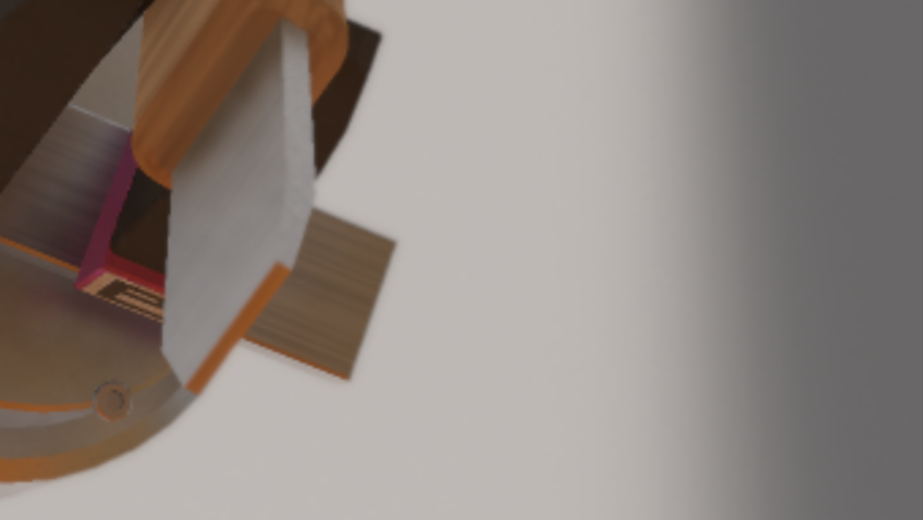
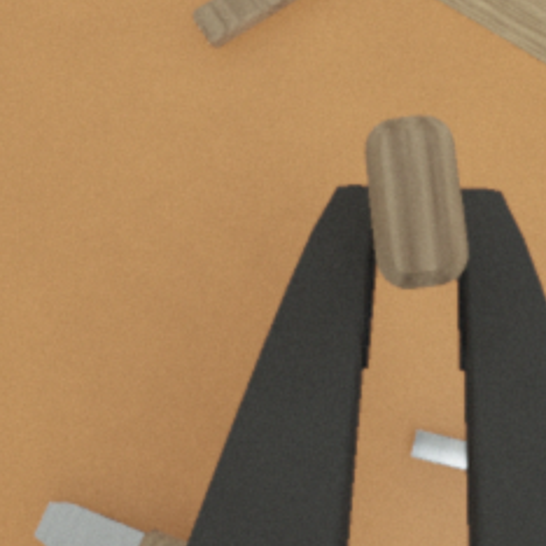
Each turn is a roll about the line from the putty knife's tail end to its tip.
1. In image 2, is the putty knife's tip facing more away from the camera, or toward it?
away
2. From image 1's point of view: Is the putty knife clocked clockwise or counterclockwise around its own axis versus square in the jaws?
clockwise
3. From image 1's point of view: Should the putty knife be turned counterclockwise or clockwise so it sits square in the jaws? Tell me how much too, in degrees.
9 deg counterclockwise
